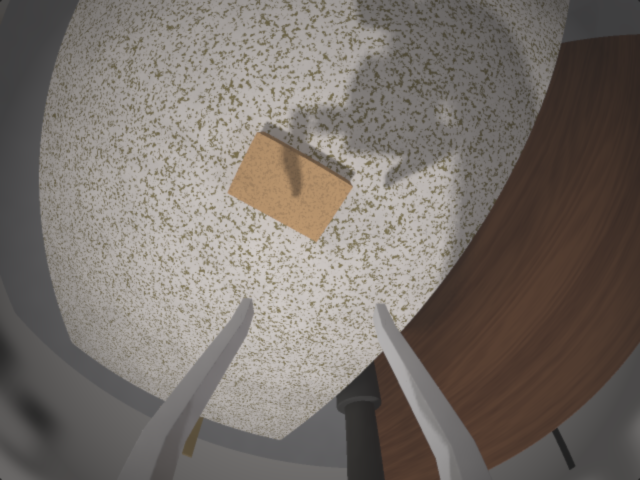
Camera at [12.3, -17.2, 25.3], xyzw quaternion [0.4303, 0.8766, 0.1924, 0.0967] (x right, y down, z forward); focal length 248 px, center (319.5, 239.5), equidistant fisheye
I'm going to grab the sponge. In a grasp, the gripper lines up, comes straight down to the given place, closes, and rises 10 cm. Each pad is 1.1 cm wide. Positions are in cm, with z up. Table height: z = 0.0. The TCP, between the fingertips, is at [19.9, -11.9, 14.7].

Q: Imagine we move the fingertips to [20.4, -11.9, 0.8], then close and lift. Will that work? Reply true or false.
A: false
